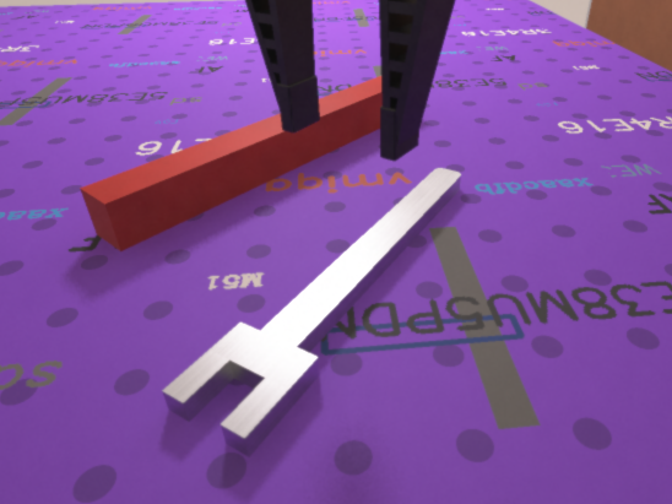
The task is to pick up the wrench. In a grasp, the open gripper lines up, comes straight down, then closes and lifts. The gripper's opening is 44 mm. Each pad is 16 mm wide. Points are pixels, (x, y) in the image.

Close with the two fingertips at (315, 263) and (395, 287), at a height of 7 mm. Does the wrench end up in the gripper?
Yes.
